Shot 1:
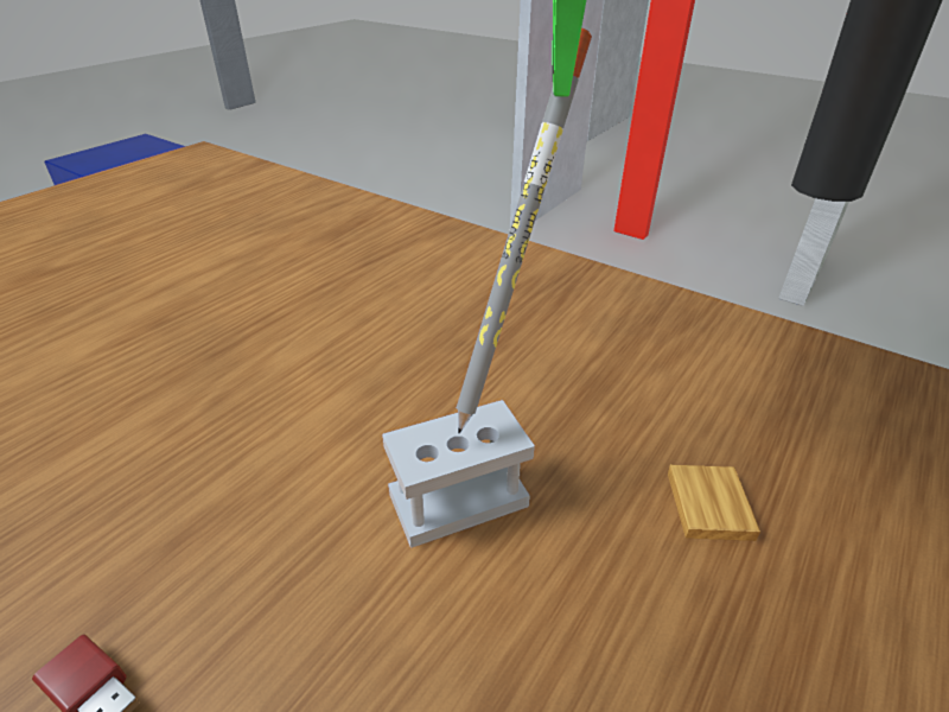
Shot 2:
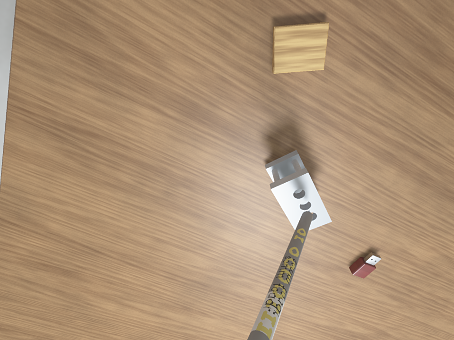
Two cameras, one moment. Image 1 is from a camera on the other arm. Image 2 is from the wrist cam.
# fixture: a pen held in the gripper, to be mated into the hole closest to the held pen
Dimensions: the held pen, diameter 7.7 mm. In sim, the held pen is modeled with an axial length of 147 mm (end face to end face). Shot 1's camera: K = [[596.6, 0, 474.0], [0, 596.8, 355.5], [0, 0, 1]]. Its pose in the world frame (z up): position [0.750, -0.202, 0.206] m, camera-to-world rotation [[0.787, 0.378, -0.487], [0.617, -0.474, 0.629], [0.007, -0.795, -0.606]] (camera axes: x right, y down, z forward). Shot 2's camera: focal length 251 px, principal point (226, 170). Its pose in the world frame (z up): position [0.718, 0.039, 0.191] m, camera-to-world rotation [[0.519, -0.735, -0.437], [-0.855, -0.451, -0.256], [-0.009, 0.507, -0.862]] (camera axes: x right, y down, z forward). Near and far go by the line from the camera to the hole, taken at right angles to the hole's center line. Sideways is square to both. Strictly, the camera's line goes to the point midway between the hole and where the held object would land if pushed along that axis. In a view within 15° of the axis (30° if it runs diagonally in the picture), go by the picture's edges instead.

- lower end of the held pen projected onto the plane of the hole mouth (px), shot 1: (459, 446)
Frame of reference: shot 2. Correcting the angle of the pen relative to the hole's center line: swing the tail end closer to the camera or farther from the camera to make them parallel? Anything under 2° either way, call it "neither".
farther
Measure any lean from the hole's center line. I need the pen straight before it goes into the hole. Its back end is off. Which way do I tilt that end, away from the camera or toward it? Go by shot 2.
Away from the camera.
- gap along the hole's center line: 6.9 mm
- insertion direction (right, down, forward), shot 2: [0.01, -0.51, 0.86]
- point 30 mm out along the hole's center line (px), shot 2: (317, 233)
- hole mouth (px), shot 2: (305, 205)
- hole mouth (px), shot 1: (458, 443)
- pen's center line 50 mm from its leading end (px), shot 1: (496, 309)
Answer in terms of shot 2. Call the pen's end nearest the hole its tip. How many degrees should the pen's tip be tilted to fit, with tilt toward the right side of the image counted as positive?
-16°
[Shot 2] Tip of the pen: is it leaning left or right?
Right.
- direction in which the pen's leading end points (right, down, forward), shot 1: [-0.28, 0.93, 0.22]
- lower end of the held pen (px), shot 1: (458, 433)
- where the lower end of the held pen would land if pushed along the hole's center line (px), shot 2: (306, 205)
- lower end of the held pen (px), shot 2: (309, 210)
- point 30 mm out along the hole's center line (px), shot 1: (457, 385)
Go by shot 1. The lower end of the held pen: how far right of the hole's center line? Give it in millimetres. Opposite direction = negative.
0.4
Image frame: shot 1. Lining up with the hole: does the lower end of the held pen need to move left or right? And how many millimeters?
left, 0.4 mm
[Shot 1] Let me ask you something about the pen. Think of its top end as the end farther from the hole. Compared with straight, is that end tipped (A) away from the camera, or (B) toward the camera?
A
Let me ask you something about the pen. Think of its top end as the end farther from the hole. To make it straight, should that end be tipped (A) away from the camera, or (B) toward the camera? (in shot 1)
B
